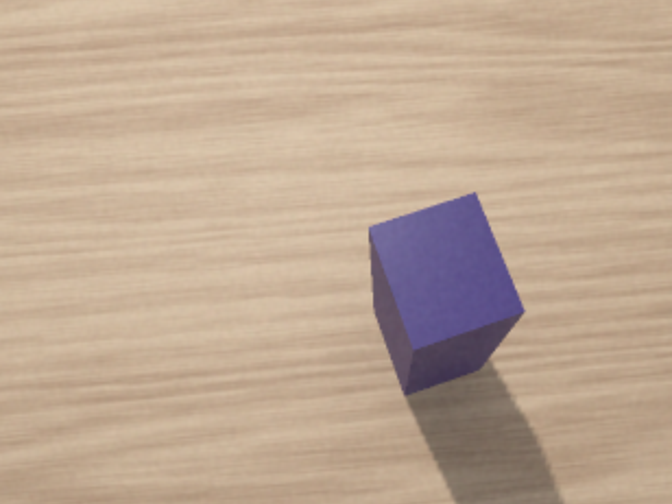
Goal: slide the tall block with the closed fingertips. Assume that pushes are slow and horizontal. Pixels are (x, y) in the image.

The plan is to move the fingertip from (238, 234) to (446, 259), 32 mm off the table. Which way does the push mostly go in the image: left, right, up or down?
right

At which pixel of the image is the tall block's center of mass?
(434, 311)

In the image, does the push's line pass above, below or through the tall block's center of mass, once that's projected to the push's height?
Above it

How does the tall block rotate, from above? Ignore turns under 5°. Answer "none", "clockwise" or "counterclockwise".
clockwise
